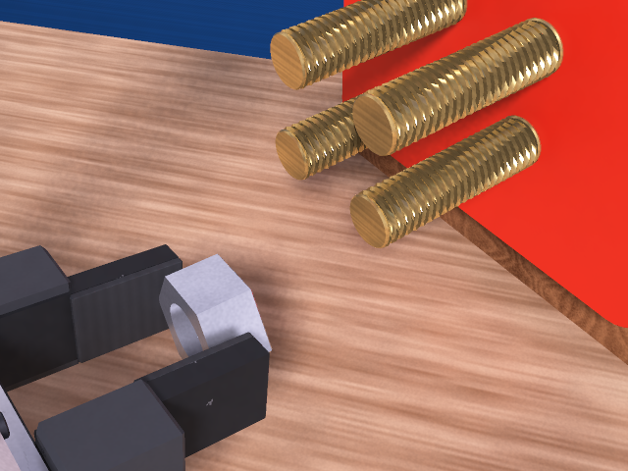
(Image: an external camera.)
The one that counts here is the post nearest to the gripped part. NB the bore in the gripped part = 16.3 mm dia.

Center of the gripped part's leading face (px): (239, 311)
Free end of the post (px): (367, 222)
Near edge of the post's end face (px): (379, 215)
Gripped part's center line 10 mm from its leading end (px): (201, 329)
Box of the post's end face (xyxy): [350, 196, 385, 247]
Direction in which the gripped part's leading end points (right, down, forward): [0.82, -0.37, 0.43]
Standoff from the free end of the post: 42.4 mm
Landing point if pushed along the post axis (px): (378, 235)
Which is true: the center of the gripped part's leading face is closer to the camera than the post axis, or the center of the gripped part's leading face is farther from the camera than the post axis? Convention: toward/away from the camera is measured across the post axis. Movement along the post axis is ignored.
Closer
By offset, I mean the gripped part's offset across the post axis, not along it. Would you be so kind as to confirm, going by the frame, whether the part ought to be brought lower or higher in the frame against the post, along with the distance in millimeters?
Higher, 4.3 mm
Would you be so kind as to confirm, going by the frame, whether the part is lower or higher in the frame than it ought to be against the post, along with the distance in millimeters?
Lower, 4.3 mm
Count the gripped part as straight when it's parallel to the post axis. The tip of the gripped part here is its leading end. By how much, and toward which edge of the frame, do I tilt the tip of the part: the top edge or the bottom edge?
3° toward the top edge
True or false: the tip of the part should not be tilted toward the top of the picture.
False
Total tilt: 3 degrees
